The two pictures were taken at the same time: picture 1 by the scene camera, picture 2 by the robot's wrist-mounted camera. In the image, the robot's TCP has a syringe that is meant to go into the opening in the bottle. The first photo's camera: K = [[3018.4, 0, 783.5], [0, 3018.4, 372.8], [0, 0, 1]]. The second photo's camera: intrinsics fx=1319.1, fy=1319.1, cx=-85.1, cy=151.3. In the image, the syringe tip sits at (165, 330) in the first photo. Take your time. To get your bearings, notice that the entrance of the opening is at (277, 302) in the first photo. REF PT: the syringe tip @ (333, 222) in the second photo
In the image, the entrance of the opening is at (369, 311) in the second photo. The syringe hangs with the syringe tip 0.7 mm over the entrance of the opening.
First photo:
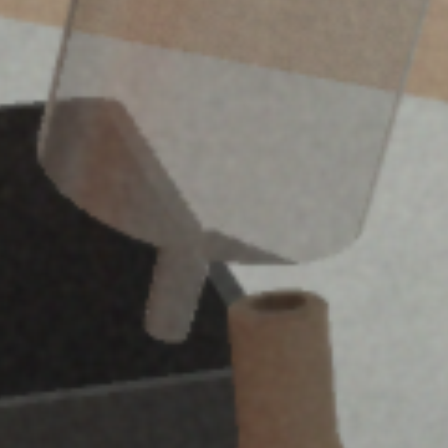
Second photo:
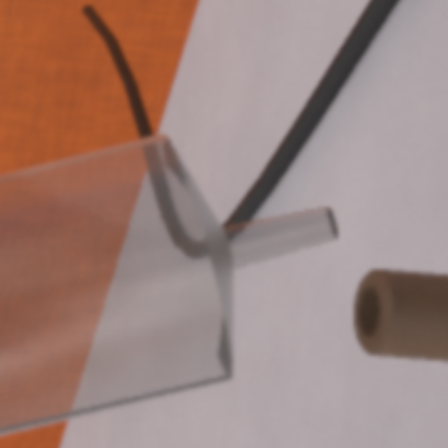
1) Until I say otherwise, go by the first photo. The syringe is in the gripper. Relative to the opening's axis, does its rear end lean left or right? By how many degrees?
17° right
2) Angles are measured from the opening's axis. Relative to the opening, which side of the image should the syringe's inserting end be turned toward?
Right
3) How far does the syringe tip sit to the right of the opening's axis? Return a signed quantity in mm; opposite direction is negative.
-9
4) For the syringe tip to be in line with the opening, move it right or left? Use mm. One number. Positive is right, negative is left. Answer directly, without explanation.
9
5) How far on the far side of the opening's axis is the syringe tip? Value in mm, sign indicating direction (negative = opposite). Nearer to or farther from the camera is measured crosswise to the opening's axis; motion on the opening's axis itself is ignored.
-7
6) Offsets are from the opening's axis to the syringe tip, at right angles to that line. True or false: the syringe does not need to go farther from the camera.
False
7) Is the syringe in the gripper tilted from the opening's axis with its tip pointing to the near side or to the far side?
far side
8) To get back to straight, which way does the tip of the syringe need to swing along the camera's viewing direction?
Toward the camera
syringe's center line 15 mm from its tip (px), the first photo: (210, 154)
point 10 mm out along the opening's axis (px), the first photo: (266, 177)
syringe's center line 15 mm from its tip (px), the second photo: (175, 261)
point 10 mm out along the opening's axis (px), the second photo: (258, 302)
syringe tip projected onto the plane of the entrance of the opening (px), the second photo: (340, 223)
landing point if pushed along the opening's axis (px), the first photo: (166, 339)
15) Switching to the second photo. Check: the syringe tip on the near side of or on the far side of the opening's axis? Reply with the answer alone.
far side
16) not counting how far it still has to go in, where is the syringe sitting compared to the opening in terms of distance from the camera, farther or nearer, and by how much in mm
farther, 8 mm
